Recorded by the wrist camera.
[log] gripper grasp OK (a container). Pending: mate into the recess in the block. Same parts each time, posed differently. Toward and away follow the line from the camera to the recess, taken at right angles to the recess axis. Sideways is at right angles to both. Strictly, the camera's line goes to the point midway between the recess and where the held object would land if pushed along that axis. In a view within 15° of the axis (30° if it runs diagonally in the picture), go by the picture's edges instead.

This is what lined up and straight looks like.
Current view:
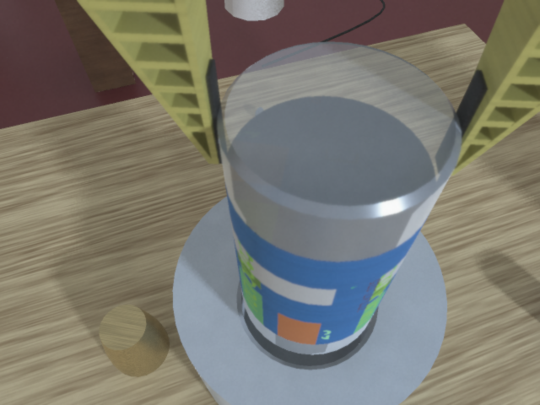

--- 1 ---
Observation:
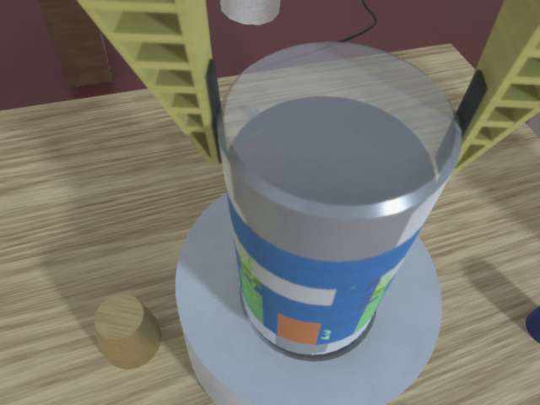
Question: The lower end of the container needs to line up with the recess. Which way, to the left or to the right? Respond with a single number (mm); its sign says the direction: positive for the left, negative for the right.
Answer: -1
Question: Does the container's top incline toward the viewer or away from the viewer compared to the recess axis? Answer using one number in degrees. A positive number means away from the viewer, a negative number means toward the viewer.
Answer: -3.0
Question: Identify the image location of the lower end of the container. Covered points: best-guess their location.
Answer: (308, 288)

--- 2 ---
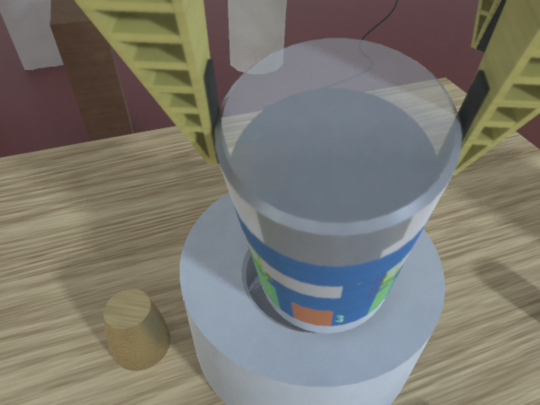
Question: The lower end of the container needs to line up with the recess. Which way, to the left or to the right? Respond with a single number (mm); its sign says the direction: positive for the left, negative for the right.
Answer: 7
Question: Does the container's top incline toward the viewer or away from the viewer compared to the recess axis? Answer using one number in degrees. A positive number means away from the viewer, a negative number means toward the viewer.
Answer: -18.3
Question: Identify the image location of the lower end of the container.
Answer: (324, 268)
